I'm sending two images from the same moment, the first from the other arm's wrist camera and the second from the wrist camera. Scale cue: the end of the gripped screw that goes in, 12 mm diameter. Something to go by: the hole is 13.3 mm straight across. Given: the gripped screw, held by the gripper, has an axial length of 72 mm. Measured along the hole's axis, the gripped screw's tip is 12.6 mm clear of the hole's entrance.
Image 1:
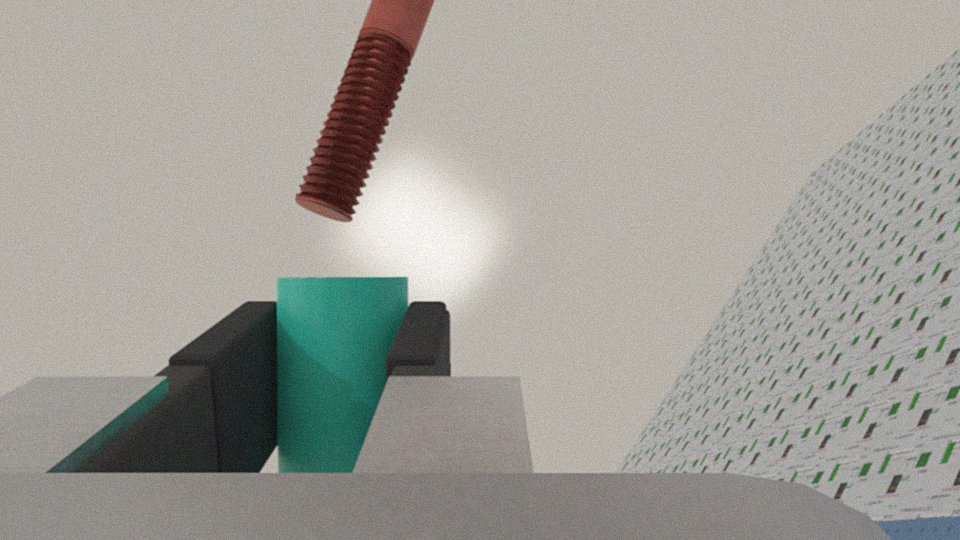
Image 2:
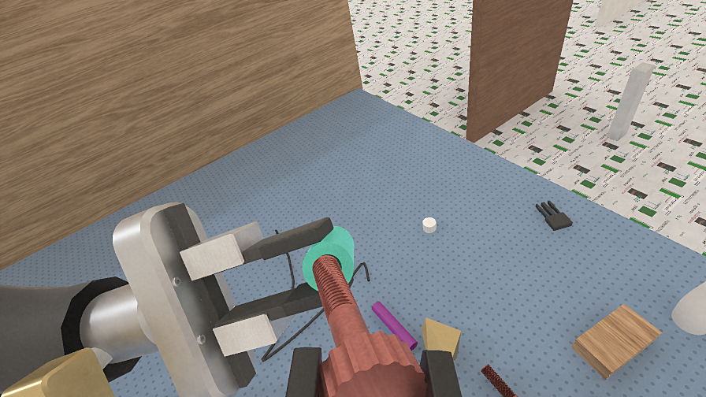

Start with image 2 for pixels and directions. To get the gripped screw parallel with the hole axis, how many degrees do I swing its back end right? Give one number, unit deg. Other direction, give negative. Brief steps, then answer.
Tip at (325, 266)
50 mm back along its center line: (355, 346)
If it were straight, that would be at (310, 313)
The difference has a component of 52.6 px right
At about 3.28 px/mm, that's 52.6 / 3.28 = 16.0 mm
Its back end leans asin(16.0 / 50) = 19° that way, so its tip points left
=> -19
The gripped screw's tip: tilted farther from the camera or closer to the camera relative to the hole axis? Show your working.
Tip at (325, 266)
50 mm back along its center line: (355, 346)
If it were straight, that would be at (310, 313)
The difference has a component of 25.0 px farther from the camera
At about 3.17 px/mm, that's 25.0 / 3.17 = 7.9 mm
Its back end leans asin(7.9 / 50) = 9° that way, so its tip points closer to the camera
=> Closer
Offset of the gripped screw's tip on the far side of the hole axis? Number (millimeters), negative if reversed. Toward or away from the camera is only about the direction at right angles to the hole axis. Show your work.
Image 2: tip at (325, 266), hole at (327, 268)
Image 1: tip at (323, 211), hole at (343, 277)
Let g be the gap along the axis, d the offset away from image 2's camera, and s the offset to the right in image 2
s ≈ -1.4 mm
In image 2 it looks -0.3 mm out along the axis: 0.29 g + 0.96 d + 0.01 s = -0.3
In image 1 it looks 12.6 mm out along the axis: 1.0 g = 12.6
Solving: g = 12.6 mm, d = -4.1 mm
=> -4.1
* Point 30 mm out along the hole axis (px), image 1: (342, 119)
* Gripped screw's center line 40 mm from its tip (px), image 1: (392, 28)
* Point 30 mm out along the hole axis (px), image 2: (322, 289)
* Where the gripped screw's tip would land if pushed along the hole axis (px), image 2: (327, 259)
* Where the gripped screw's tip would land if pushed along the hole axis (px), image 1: (323, 277)
